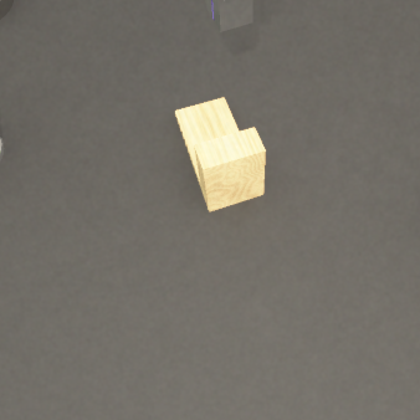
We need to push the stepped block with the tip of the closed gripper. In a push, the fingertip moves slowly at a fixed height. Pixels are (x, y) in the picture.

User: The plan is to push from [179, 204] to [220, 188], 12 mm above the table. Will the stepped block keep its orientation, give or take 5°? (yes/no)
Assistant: no
